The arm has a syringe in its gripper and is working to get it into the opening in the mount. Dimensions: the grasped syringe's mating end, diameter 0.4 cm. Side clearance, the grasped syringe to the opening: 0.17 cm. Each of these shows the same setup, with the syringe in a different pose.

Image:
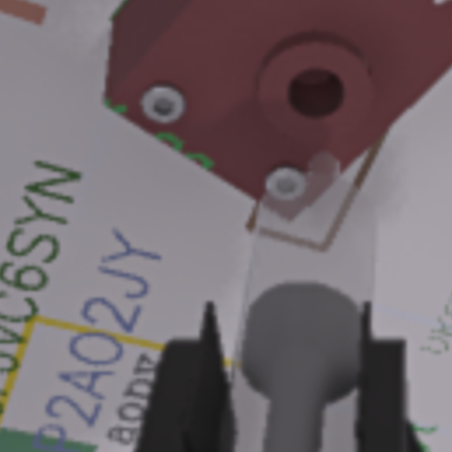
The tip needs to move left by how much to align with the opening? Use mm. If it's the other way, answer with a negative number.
0

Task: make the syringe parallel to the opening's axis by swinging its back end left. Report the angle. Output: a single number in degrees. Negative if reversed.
-7.7

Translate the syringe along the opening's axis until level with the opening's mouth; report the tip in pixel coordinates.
[318, 108]

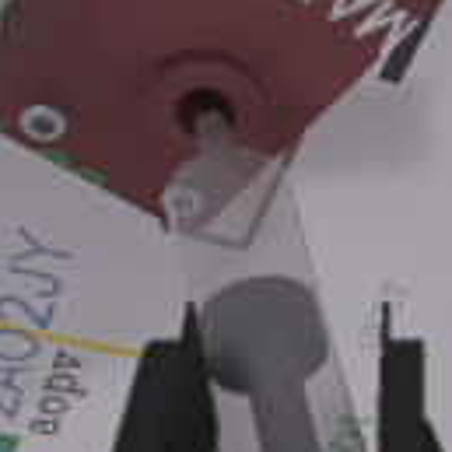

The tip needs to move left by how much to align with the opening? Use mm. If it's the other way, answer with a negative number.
1

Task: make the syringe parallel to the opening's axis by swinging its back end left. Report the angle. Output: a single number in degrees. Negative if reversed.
10.1

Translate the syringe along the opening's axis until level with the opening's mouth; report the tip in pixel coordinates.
[210, 104]

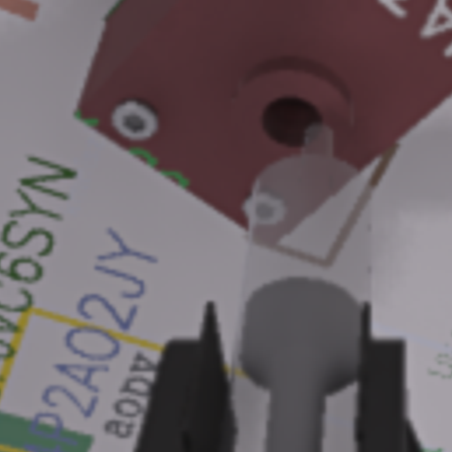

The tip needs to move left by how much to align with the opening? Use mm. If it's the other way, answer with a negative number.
3

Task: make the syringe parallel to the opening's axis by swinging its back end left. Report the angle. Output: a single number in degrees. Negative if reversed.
1.0

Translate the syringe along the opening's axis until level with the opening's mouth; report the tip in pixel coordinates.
[320, 124]

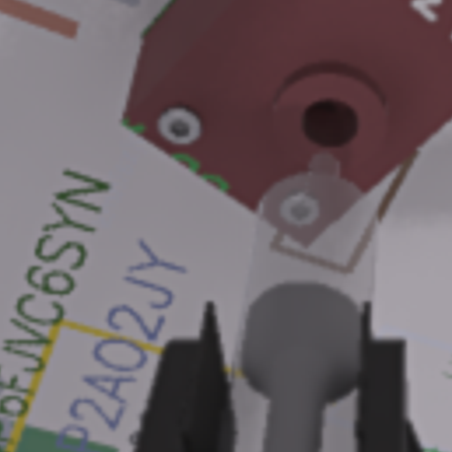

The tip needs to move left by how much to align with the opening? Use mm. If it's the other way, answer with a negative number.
-1

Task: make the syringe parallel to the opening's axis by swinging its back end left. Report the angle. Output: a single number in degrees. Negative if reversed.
-2.4

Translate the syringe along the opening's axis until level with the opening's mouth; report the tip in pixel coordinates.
[326, 120]

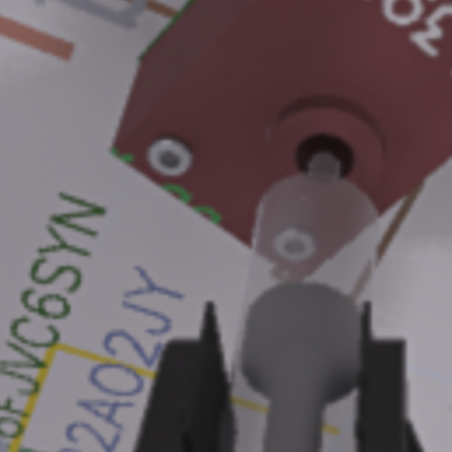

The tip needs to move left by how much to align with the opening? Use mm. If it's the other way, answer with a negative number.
0

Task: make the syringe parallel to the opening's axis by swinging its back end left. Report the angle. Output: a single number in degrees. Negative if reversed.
0.0

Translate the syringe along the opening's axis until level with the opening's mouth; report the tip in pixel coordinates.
[324, 158]

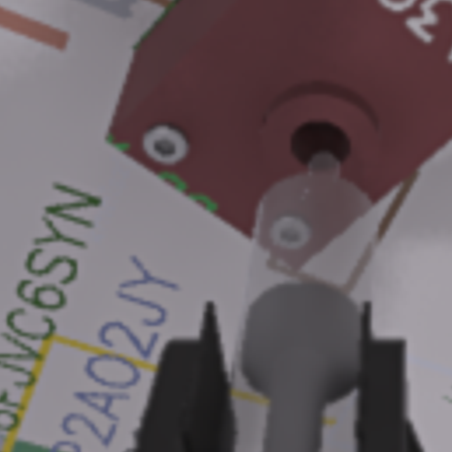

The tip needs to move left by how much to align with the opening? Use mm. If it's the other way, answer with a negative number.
1

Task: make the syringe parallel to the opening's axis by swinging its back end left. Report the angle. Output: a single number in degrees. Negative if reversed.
-0.4

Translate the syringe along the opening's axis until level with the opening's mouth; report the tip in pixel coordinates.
[325, 152]

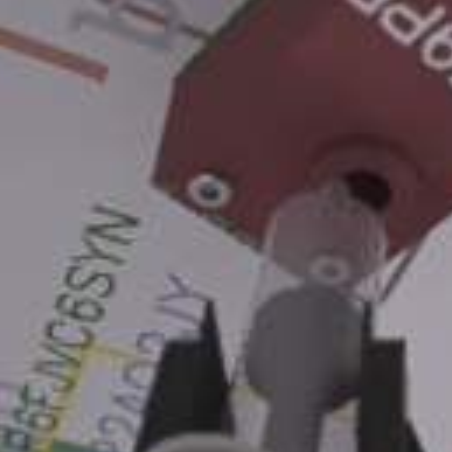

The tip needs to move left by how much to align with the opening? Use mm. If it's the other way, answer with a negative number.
-3

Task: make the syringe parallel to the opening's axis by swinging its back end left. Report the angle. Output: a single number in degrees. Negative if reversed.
-2.7

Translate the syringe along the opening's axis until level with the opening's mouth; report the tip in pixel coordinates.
[336, 188]

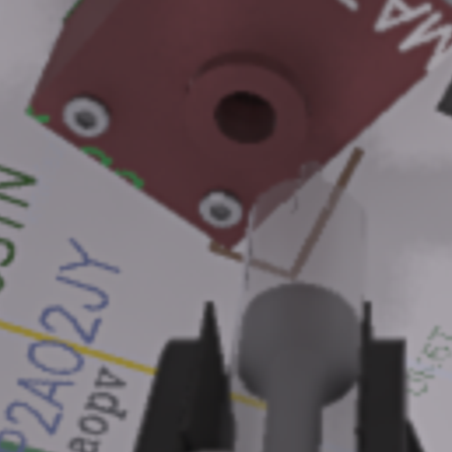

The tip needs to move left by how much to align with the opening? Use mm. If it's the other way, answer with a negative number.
9

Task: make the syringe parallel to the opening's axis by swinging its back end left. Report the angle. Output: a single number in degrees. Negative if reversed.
1.4

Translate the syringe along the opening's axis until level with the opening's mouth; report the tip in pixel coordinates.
[313, 171]
